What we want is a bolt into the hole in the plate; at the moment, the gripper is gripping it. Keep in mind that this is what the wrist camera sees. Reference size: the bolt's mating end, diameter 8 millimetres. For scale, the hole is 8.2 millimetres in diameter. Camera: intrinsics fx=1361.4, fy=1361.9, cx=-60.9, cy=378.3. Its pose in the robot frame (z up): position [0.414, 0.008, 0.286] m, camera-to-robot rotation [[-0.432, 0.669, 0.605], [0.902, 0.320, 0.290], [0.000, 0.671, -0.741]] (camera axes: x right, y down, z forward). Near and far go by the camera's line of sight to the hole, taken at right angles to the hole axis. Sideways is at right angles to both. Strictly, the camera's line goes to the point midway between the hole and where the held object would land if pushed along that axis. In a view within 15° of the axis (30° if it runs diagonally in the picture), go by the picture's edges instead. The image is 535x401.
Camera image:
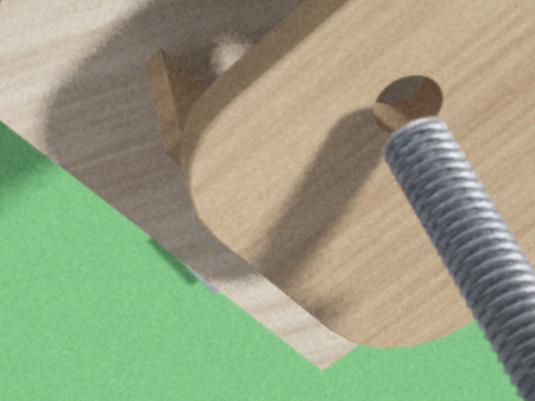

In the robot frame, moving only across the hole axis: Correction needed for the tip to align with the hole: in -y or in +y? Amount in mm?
+y, 1 mm

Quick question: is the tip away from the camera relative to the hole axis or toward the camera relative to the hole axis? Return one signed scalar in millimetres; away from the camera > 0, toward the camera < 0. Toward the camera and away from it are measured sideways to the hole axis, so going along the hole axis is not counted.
0

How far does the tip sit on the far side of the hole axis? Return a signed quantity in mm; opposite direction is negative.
0

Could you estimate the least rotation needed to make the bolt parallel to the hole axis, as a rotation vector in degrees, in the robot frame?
[20, -8, 0]

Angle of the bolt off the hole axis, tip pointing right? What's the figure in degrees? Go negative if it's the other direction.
-4

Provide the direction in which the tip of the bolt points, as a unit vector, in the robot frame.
[-0.14, -0.35, -0.93]

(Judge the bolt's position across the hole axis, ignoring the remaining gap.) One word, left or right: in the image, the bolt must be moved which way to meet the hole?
right

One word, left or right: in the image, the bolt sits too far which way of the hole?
left

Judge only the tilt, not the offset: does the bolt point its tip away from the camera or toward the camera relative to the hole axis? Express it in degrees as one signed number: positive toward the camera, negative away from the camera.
22

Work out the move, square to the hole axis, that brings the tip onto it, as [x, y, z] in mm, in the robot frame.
[-1.0, 0.5, 0.0]

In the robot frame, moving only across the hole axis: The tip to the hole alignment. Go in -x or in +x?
-x

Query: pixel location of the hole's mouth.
x=408, y=105

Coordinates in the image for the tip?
x=412, y=138

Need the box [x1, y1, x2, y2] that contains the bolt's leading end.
[381, 115, 444, 160]

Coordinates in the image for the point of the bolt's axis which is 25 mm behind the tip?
x=512, y=309

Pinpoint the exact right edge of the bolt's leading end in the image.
x=443, y=121

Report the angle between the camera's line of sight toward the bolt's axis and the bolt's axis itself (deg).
59 deg

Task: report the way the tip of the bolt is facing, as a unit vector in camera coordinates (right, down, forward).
[-0.26, -0.82, 0.50]

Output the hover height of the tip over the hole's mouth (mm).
6 mm

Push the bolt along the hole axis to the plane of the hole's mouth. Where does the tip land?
x=399, y=110
